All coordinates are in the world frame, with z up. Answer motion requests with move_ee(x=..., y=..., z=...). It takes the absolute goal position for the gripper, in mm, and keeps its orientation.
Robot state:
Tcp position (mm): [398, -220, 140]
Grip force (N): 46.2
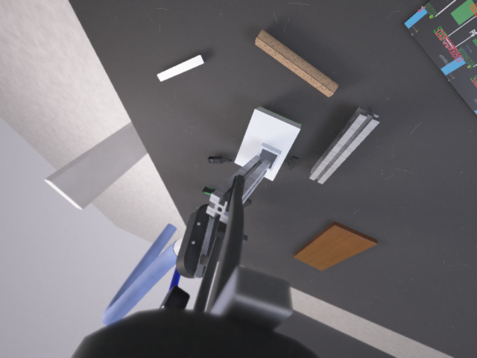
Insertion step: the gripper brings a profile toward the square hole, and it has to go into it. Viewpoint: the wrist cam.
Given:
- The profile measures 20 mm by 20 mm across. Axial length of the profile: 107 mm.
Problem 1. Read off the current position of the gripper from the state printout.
[398, -220, 140]
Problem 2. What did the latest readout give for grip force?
46.2 N
